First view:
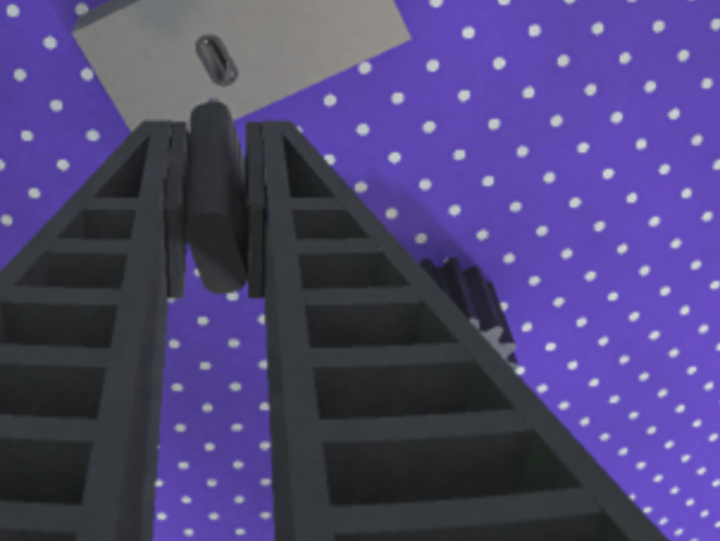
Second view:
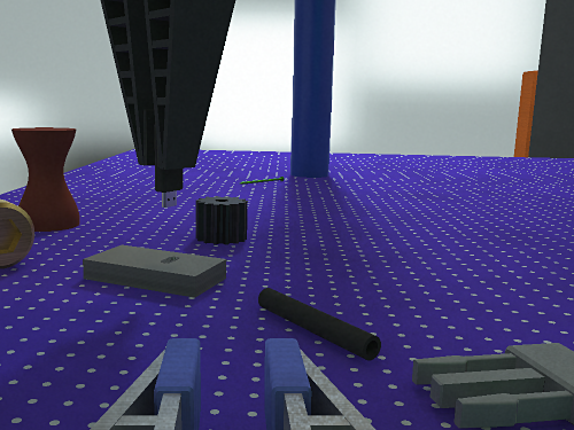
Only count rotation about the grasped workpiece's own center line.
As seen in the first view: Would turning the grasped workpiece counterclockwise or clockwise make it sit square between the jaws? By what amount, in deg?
15° clockwise

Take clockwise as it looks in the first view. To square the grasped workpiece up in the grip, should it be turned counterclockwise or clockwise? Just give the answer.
Clockwise
